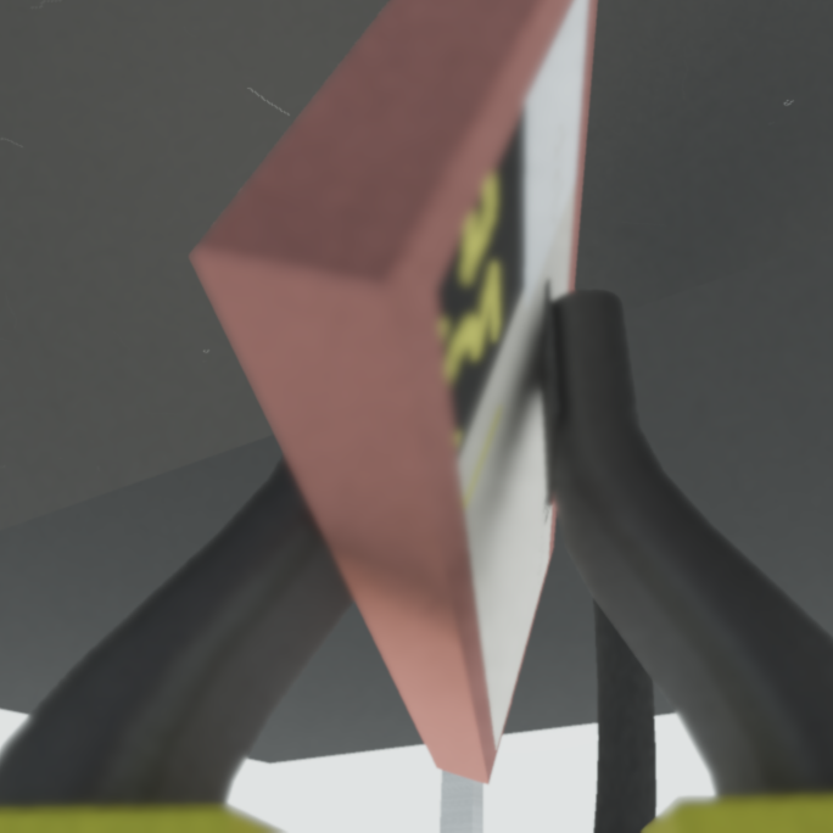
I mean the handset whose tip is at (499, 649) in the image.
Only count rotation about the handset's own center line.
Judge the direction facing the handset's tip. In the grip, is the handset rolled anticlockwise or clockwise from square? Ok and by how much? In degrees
17° anticlockwise
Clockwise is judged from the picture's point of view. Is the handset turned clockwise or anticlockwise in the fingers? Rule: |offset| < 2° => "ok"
Clockwise
